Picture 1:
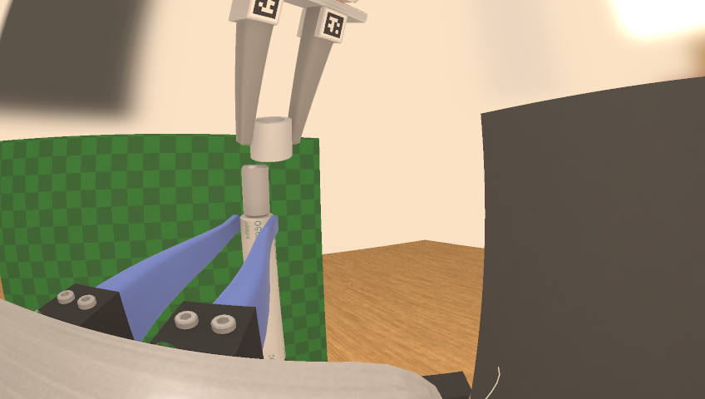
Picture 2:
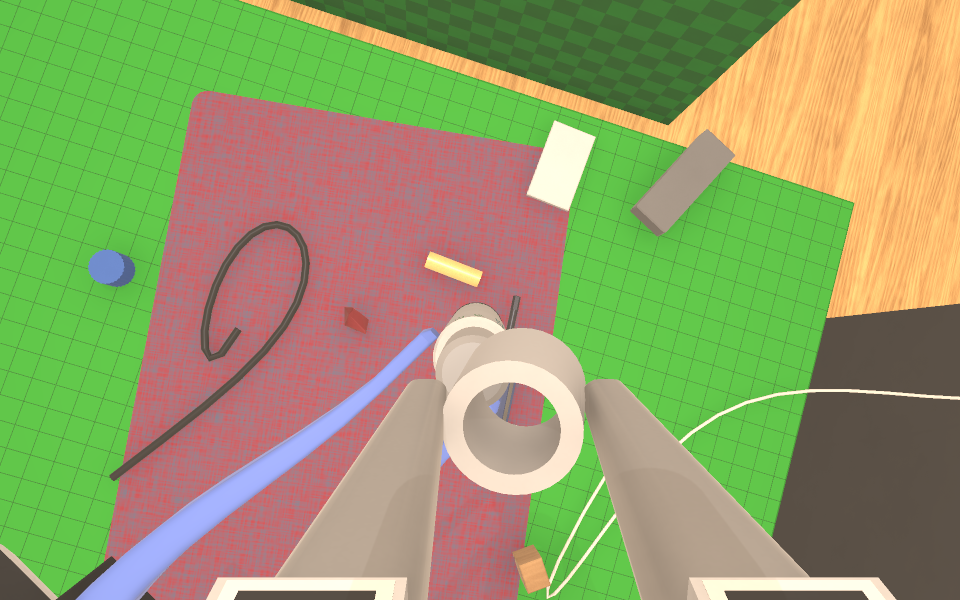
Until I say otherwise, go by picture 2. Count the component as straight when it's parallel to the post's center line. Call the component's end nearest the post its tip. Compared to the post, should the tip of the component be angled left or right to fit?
Left.

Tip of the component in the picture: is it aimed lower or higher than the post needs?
higher

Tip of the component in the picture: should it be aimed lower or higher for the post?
lower

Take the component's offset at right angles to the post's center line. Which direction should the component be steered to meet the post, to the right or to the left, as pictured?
It should be steered to the left.

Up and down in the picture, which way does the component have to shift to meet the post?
Up
